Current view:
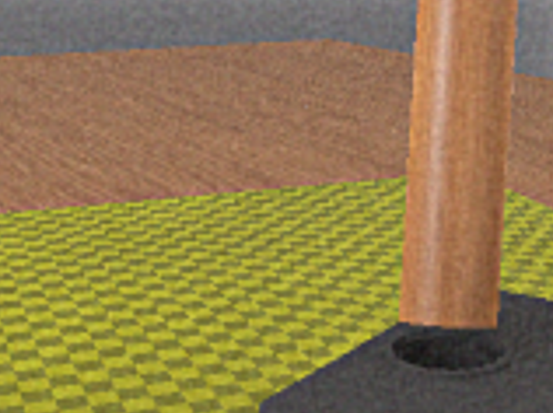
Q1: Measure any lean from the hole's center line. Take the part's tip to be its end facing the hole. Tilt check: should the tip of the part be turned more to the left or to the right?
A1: right
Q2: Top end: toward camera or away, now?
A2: away
